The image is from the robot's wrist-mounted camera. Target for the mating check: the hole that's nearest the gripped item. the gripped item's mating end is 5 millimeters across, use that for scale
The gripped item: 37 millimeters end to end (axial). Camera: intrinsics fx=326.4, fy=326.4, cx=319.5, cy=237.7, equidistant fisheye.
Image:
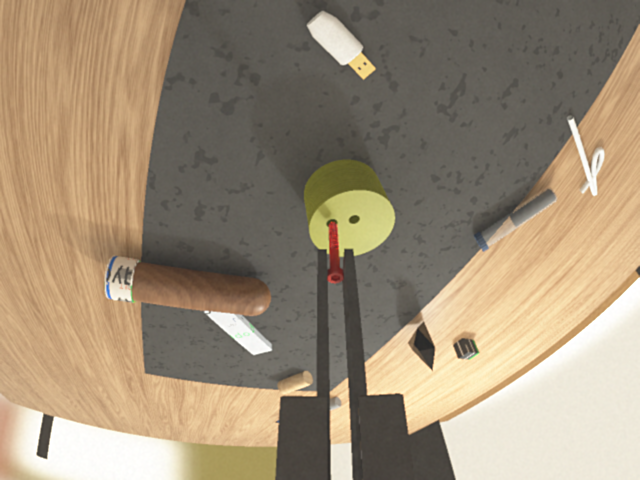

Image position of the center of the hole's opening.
[332, 223]

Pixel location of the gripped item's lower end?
[332, 225]

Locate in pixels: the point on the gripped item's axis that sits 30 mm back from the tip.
[334, 266]

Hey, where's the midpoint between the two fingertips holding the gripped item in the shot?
[334, 263]

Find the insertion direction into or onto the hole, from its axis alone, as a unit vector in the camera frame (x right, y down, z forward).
[-0.13, -0.68, 0.72]

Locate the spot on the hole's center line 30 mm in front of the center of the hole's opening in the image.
[342, 265]

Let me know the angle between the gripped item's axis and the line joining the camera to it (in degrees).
38°

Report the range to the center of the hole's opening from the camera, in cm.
17.4 cm

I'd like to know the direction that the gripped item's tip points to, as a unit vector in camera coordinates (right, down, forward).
[0.00, -0.65, 0.76]

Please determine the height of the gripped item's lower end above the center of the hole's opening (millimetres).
3.1 mm

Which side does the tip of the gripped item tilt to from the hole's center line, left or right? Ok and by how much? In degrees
Right, 7°

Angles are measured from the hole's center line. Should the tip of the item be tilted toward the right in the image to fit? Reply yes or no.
no

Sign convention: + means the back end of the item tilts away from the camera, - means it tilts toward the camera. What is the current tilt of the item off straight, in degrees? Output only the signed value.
-5

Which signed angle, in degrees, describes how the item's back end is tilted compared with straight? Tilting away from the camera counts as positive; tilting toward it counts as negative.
-5°
